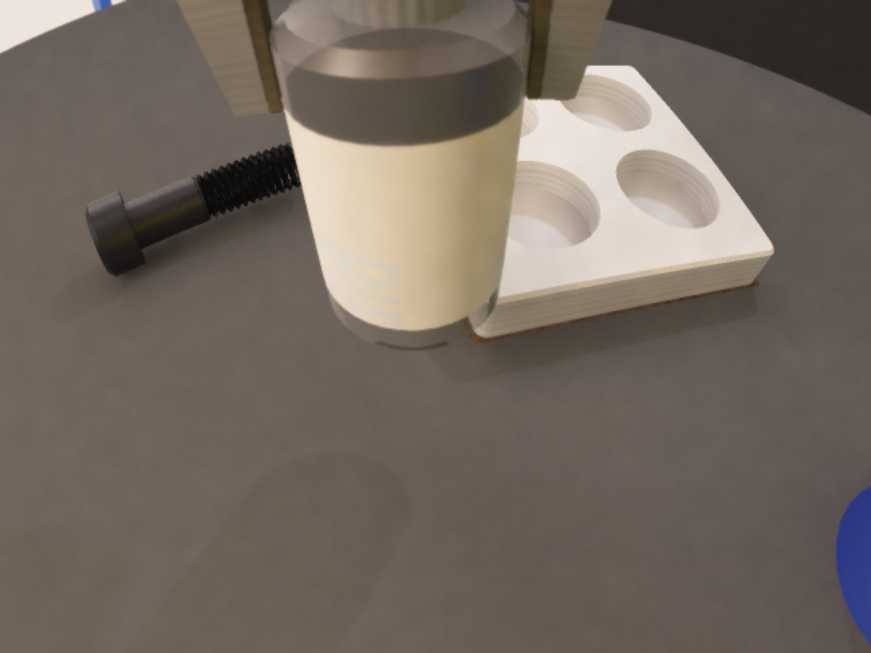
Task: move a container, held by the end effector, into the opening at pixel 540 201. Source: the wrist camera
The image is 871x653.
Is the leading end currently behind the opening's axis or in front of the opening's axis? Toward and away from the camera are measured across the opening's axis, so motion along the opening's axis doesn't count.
in front
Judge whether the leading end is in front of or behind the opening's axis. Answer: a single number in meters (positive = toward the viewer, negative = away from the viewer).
0.0447
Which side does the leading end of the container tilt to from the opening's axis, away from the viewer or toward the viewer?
toward
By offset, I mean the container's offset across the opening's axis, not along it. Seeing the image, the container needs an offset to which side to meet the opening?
The right
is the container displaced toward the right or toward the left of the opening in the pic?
toward the left
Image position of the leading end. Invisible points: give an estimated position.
x=414, y=286
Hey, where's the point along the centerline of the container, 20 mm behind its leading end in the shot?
x=409, y=199
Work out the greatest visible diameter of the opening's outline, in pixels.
125
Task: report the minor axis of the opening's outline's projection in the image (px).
83
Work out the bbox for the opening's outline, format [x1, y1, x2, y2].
[477, 160, 600, 248]
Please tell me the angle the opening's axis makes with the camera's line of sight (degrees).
47
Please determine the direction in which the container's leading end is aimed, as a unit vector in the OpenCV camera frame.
[0.04, 0.46, 0.89]
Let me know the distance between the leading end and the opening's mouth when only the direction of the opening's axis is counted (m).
0.0173
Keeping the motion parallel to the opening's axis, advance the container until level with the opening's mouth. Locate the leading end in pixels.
x=413, y=338
